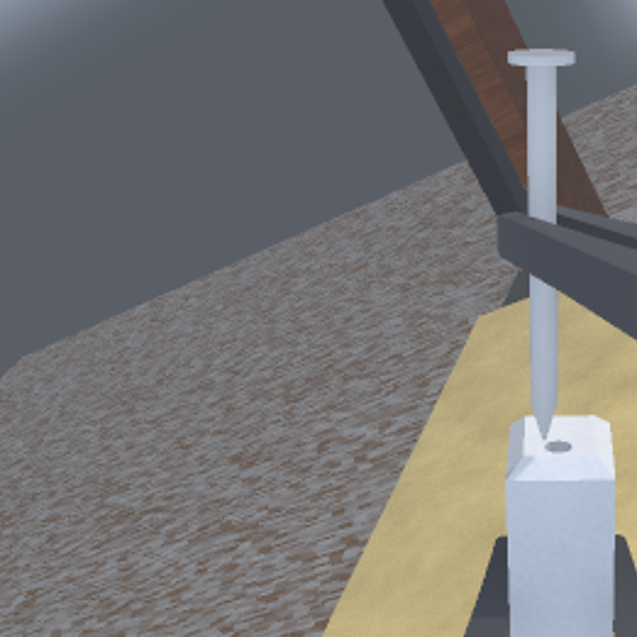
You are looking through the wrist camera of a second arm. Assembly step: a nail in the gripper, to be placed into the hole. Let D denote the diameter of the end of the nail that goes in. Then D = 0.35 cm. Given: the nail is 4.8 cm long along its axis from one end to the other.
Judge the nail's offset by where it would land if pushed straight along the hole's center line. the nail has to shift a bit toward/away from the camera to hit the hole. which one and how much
away, 2.7 mm
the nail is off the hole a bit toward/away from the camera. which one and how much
toward, 2.7 mm
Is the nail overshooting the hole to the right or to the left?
left
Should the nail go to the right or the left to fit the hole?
It should go to the right.
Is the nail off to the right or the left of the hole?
It's off to the left.
